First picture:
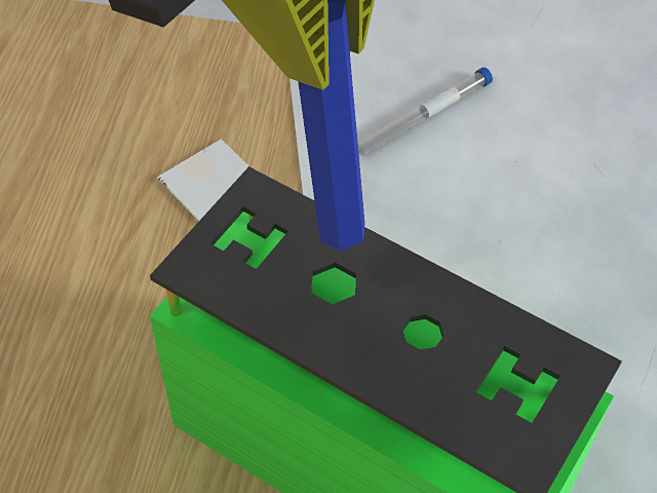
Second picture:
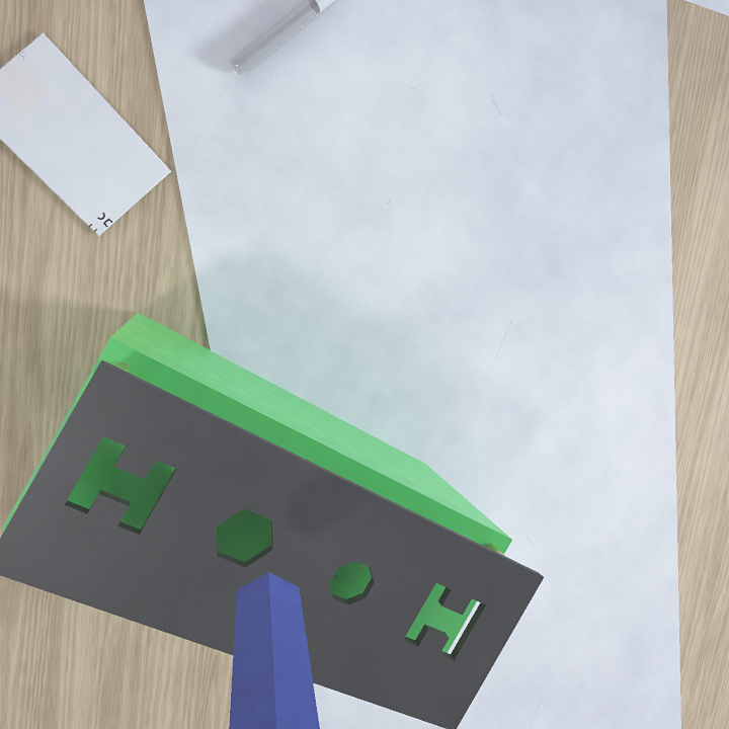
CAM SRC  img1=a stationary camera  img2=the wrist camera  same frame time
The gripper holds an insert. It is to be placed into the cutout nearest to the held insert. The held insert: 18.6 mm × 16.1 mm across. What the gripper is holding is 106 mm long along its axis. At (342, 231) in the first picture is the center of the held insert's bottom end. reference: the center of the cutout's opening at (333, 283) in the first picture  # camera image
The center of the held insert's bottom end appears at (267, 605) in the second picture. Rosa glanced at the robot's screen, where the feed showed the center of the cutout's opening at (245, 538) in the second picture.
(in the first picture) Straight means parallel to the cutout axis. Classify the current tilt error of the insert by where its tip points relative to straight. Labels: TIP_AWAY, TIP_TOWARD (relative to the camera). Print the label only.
TIP_TOWARD

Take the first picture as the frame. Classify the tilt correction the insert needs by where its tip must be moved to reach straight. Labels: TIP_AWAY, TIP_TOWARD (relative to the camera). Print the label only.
TIP_AWAY
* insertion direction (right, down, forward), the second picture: [-0.28, -0.17, 0.95]
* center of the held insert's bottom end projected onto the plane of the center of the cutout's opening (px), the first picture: (340, 286)
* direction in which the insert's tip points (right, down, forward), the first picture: [0.08, 0.63, 0.77]

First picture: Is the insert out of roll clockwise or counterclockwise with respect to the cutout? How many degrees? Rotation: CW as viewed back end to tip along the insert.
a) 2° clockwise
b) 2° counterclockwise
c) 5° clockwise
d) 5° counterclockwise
a

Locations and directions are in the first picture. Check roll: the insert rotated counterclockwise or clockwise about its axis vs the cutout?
clockwise
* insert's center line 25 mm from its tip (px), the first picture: (337, 187)
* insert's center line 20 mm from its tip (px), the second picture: (269, 650)
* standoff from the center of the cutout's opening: 36.9 mm
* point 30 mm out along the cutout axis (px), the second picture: (254, 587)
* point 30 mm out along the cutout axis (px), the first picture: (334, 238)

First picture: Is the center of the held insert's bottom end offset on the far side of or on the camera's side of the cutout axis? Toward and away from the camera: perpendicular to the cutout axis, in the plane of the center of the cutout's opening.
camera's side

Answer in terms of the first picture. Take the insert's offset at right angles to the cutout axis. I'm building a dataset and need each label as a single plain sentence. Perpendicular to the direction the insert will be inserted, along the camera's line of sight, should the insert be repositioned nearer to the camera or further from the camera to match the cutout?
It should be repositioned further from the camera.
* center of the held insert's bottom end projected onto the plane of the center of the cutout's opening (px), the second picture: (254, 541)

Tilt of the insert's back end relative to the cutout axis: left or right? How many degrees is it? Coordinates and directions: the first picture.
5° left

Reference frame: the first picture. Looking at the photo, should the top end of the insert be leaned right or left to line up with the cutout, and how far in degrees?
Right, 5°

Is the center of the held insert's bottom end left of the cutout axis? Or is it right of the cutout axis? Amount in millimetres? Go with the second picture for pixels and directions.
2.5 mm right

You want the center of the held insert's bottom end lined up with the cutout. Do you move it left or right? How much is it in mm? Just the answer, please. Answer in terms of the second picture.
2.5 mm left
